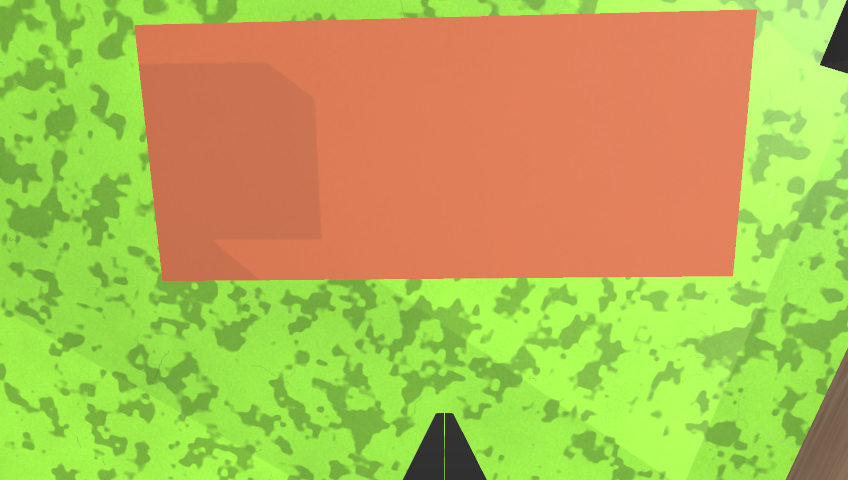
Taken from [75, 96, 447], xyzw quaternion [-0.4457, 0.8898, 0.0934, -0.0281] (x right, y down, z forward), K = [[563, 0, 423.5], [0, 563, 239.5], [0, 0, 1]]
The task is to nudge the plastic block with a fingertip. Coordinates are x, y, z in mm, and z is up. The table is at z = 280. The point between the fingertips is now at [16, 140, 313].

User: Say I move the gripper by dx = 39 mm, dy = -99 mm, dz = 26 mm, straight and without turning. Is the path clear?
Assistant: No.

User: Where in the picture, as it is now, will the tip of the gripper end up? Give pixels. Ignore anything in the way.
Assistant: [757, 34]
